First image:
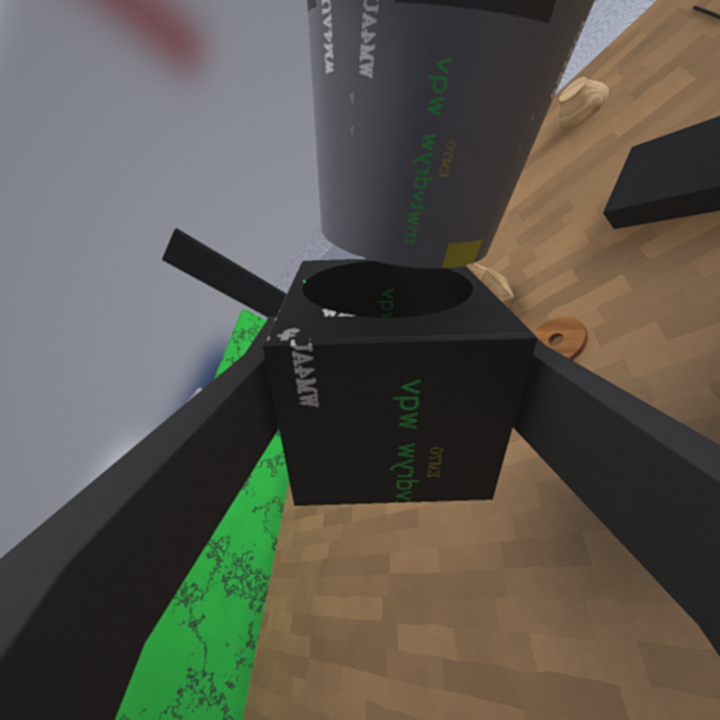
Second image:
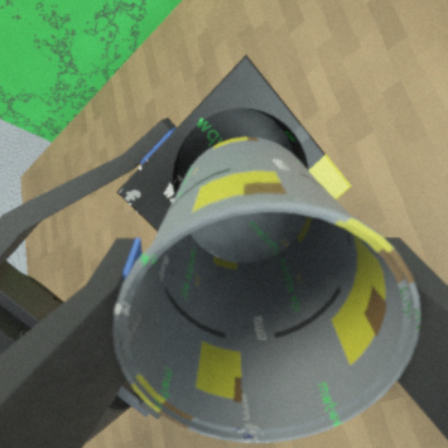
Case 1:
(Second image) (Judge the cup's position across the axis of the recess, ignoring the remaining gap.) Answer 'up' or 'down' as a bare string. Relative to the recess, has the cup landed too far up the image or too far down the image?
down
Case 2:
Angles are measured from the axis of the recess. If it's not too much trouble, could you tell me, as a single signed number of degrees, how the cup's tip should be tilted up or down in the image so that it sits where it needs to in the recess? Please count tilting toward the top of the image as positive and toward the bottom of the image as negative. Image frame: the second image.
-10°
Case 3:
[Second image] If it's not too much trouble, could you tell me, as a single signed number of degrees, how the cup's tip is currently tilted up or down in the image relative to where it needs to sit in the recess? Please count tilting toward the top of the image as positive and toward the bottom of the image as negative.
+10°
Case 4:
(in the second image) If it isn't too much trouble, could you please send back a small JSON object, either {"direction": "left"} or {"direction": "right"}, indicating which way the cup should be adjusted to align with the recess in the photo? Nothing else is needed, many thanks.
{"direction": "left"}
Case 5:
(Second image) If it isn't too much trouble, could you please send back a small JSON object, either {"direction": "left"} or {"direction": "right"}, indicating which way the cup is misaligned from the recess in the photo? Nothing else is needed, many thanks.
{"direction": "right"}
